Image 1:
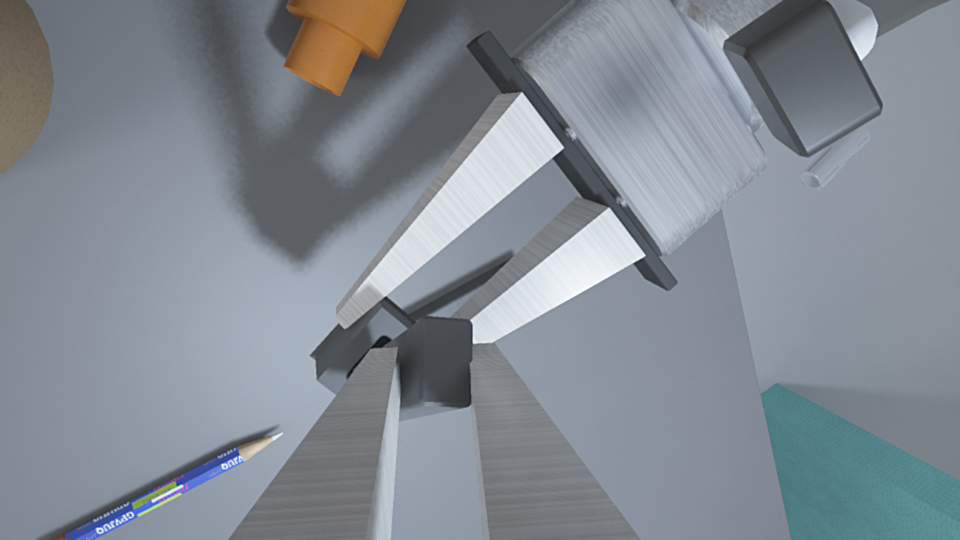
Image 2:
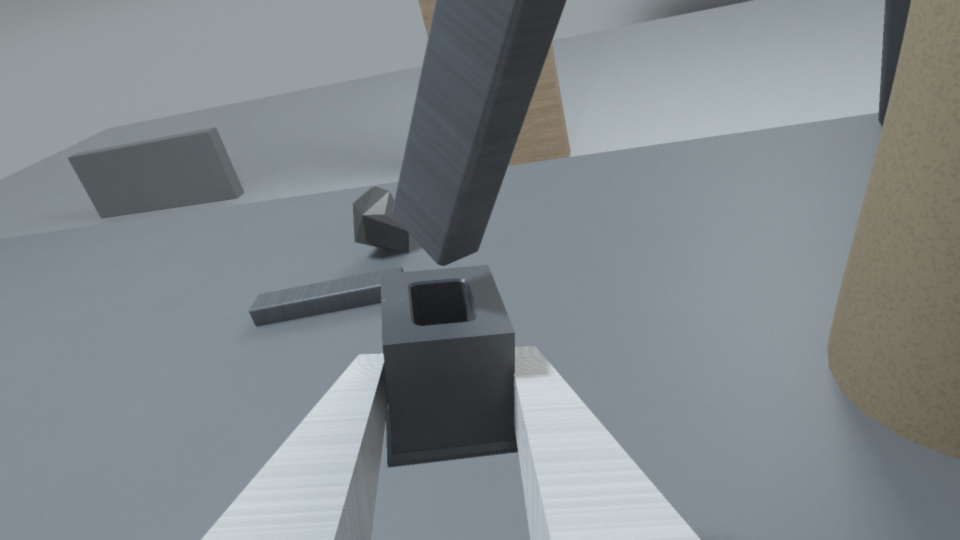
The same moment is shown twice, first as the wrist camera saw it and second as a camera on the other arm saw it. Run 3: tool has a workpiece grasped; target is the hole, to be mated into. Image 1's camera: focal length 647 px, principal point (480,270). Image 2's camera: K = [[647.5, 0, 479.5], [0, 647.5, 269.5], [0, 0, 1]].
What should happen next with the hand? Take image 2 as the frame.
Tilt the workpiece's rear end 14 degrees to the left and 22 degrees away from the viewer, pivoting on its tip. Roll it 35 degrees clockwise, as seen from its rear end. Shift the workpiece 0.8 mm to the right and 7.6 mm toward the viewer. Then slide it straight in.

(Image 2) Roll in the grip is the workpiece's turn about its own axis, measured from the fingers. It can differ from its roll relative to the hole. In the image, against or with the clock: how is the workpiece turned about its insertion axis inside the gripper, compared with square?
with the clock

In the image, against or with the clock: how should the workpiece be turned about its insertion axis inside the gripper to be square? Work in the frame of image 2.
against the clock

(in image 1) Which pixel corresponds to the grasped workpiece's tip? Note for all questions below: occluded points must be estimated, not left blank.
(369,395)

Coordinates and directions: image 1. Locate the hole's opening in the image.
(378,366)

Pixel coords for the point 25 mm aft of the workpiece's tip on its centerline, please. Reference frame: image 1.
(383,389)

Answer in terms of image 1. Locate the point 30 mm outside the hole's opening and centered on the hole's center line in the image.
(388,395)

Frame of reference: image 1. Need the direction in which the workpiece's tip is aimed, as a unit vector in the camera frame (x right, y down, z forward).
[-0.34, 0.26, 0.90]

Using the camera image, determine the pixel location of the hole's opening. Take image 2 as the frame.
(441,300)

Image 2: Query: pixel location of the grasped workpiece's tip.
(434,233)

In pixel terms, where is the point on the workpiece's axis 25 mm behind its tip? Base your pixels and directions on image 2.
(457,150)

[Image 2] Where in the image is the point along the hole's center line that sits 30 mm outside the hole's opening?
(434,178)

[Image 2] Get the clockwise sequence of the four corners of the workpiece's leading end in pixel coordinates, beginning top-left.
(393,216), (428,203), (475,251), (440,266)

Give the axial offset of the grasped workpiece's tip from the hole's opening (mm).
14.2

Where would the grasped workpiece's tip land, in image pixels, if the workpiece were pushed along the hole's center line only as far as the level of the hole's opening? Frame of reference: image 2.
(437,286)

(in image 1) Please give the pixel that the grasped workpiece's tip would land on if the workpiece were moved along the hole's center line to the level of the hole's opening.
(365,382)

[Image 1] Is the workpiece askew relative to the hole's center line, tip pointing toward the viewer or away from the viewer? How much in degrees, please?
23 degrees away
